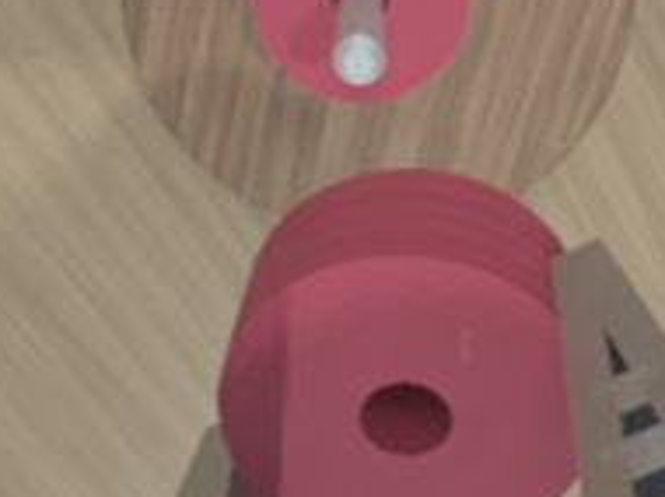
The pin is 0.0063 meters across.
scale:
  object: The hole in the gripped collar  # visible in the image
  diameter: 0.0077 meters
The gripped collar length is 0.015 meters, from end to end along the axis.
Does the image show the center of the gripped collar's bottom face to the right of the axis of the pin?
yes

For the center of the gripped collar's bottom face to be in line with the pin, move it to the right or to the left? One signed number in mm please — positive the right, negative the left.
-6

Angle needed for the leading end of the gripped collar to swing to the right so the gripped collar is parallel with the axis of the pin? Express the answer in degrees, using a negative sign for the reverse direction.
-4

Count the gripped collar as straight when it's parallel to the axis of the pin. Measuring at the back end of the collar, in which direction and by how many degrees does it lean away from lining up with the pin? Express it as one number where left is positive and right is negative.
+4°

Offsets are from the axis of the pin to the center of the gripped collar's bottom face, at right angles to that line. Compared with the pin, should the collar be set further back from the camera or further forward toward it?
Further forward

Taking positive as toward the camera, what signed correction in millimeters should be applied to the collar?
+6 mm

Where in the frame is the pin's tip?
x=358, y=63

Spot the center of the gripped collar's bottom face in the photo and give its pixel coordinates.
x=413, y=319

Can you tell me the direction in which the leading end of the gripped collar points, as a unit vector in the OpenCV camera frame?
[0.05, -0.57, 0.82]

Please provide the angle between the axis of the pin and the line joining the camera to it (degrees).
20 degrees

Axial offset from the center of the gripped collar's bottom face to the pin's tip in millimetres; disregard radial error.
50 mm

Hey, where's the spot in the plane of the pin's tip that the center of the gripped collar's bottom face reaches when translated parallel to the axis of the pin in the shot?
x=403, y=109

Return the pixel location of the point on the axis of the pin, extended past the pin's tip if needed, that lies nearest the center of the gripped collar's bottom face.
x=351, y=261
